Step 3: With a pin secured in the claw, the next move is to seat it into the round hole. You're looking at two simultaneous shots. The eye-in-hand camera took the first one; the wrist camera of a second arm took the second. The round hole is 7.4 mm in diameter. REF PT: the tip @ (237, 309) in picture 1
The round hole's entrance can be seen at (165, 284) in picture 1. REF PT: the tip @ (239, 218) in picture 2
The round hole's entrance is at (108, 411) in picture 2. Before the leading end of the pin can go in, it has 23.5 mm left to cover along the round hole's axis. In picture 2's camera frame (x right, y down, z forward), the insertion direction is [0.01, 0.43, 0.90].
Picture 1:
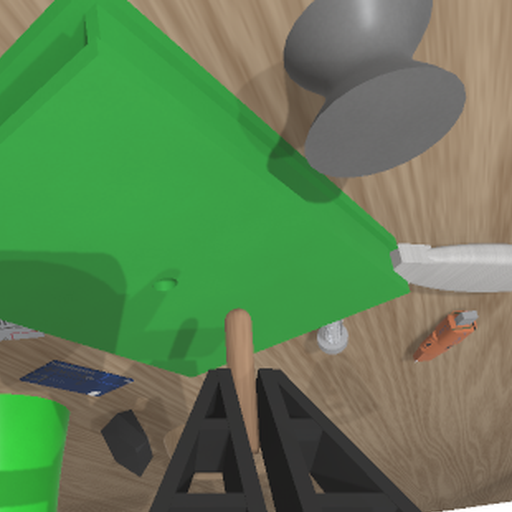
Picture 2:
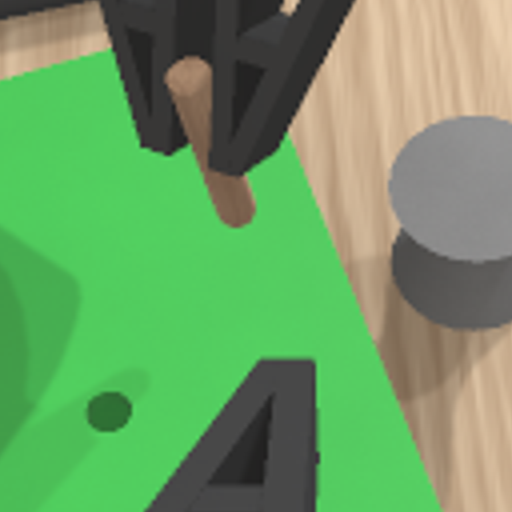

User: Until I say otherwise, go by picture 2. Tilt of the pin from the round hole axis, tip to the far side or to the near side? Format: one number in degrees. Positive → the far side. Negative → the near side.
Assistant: -2
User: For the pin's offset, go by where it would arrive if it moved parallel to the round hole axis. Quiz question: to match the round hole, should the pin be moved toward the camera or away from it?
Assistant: Toward it
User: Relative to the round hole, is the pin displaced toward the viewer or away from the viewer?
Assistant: Away from the viewer
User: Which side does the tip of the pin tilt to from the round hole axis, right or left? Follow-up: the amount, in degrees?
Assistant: 5° right
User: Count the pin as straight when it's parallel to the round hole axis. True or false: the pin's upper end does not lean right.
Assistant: true
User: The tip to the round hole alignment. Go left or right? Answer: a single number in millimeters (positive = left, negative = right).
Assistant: +27.5
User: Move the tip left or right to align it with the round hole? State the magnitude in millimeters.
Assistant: 27.5 mm left
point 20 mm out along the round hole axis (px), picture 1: (174, 348)
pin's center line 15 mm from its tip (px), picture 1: (240, 370)
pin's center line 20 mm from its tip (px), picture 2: (211, 139)
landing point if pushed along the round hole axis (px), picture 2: (253, 296)
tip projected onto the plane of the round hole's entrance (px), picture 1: (221, 223)
